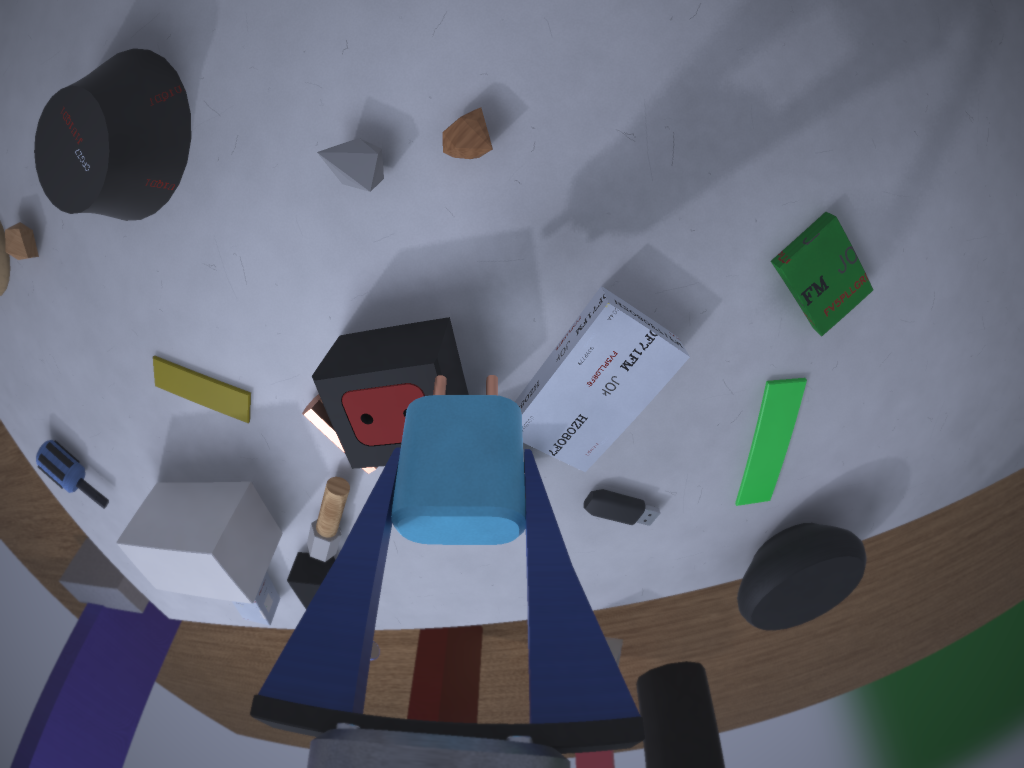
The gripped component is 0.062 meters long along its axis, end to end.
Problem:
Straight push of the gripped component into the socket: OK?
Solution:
Not yet. Swing the gripped component's back end 6.6° left and 12.9° to the near side, pivoting on its tip. Twist it 9.6° counterclockwise, as seen from its back end. Move the gripped component 25.0 mm left and 30.0 mm to the far side. Then guide it straight in.
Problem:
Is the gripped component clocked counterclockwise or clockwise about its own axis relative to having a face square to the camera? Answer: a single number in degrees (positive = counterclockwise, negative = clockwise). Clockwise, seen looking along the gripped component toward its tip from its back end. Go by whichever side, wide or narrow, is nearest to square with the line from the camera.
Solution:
5.9
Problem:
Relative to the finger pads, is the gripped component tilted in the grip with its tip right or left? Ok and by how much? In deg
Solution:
1.0° left
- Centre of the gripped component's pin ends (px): [466, 378]
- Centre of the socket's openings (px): [388, 416]
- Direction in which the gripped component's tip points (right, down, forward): [-0.02, -0.73, 0.69]
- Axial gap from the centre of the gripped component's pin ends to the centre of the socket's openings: 2.4 mm
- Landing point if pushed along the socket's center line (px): [467, 374]
